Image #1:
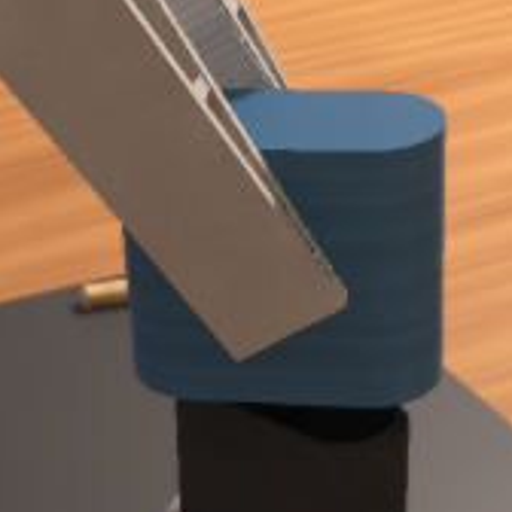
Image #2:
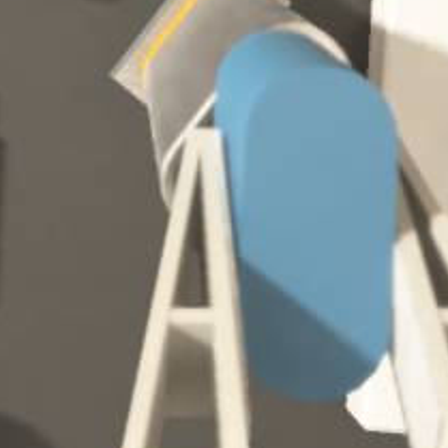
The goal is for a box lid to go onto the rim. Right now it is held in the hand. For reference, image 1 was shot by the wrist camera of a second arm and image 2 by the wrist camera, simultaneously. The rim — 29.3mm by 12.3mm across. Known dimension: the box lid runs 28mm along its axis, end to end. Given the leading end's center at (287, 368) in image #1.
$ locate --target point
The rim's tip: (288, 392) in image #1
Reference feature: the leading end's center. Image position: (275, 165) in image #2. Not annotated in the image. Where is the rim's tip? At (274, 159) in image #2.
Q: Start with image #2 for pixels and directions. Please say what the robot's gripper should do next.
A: Turn the box lid 35° clockwise, as seen from its tail end. Then slide it straight on.

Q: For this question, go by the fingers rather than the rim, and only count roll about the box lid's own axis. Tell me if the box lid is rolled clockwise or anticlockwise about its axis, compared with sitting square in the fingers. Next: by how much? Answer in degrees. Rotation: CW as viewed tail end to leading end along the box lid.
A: 4° clockwise
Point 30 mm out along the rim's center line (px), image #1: (287, 124)
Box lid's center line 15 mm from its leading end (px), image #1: (282, 239)
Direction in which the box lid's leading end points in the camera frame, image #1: [0.06, 0.85, 0.53]
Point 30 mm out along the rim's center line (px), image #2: (311, 221)
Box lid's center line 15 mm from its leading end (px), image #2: (295, 197)
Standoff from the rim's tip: 3 mm
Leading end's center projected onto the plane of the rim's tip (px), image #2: (272, 160)
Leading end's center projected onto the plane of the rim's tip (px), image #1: (287, 391)

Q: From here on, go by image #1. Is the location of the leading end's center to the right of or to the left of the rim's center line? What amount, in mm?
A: 0 mm
